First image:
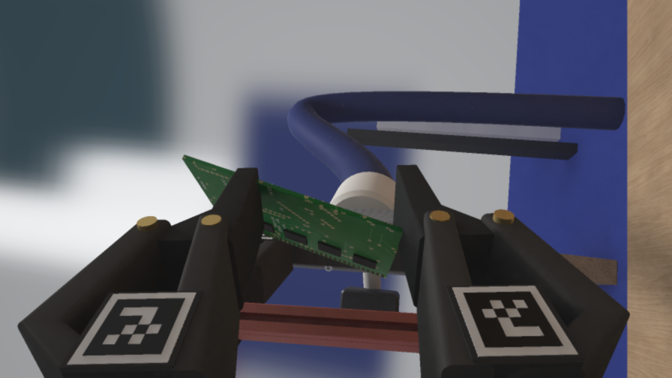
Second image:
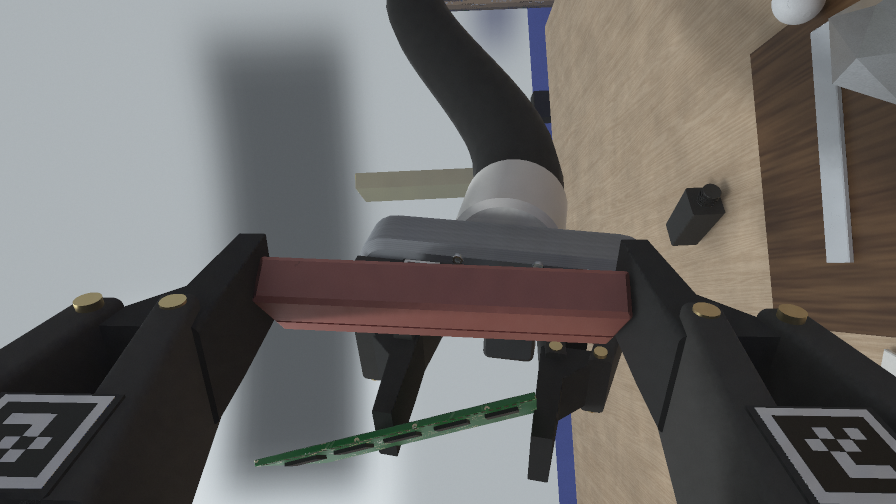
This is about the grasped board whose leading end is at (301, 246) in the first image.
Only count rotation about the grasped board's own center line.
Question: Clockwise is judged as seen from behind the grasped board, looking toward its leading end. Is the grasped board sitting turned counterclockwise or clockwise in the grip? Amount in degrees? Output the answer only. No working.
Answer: Clockwise, 21°

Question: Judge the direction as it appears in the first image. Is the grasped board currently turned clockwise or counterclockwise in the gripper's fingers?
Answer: Clockwise
